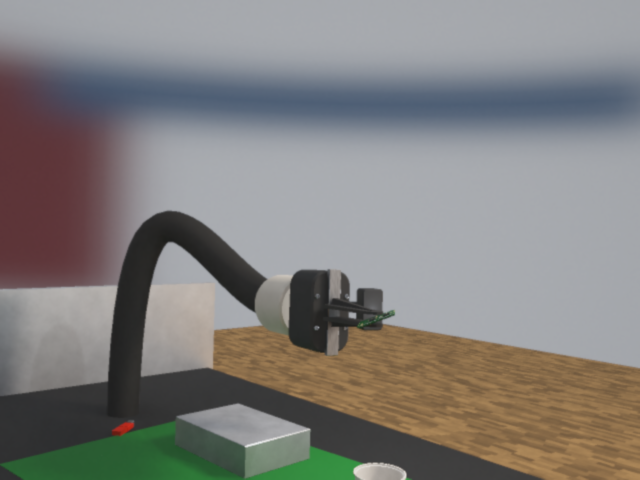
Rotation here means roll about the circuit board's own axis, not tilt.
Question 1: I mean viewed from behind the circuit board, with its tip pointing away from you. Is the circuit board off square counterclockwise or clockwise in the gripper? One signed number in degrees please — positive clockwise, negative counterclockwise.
22.4

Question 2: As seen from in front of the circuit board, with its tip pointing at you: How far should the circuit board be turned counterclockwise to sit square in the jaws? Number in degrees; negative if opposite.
-22.4

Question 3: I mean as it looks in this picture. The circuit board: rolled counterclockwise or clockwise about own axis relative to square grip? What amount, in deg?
counterclockwise, 22.4 deg

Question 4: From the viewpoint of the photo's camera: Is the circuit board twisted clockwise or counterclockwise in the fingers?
counterclockwise
